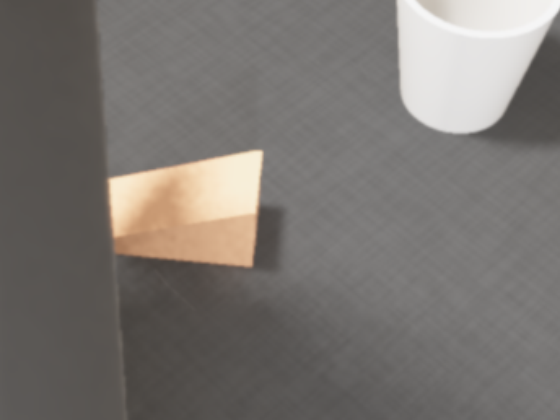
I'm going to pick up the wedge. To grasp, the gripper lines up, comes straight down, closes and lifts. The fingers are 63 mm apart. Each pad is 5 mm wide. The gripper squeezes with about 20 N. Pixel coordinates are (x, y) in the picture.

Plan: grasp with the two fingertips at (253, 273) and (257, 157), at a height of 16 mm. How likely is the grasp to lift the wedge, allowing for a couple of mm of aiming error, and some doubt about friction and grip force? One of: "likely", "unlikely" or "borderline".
borderline
